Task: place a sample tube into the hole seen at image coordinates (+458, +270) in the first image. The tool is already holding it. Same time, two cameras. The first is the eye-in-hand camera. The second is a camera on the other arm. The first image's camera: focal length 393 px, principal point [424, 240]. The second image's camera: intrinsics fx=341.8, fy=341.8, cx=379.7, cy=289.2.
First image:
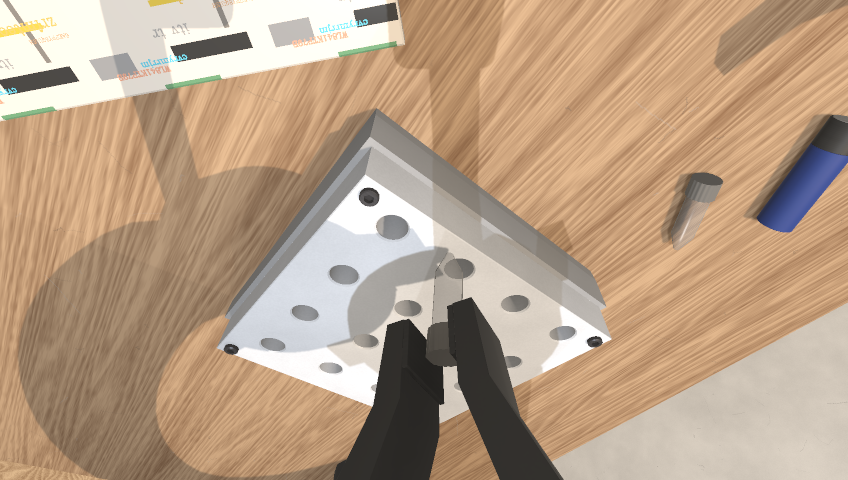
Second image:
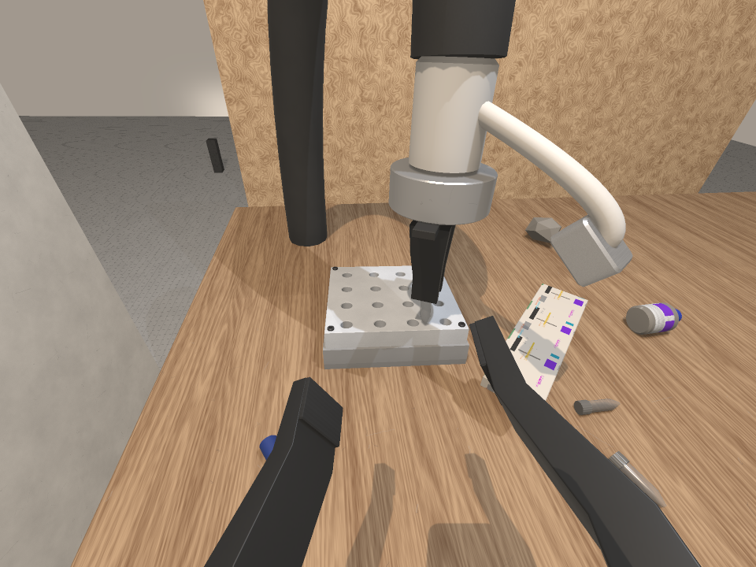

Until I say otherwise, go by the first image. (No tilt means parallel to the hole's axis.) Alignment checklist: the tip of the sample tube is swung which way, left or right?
right
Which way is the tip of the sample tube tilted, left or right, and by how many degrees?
Right, 4 degrees
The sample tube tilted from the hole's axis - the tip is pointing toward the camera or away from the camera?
toward
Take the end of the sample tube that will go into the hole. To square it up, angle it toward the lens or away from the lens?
Away from the lens
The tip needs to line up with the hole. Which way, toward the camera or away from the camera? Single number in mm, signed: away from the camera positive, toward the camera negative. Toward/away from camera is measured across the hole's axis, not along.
11.1
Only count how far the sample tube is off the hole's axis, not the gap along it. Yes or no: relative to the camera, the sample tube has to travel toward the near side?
No
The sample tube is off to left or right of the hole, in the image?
Left
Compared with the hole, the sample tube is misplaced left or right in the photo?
Left
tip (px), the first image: [449, 254]
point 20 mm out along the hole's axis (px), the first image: [461, 312]
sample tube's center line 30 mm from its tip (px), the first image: [446, 330]
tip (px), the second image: [424, 323]
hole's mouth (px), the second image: [413, 322]
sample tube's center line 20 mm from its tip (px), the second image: [425, 304]
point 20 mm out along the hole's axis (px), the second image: [414, 304]
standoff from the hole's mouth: 2.7 mm
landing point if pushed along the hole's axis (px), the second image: [424, 325]
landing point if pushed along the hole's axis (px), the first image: [449, 249]
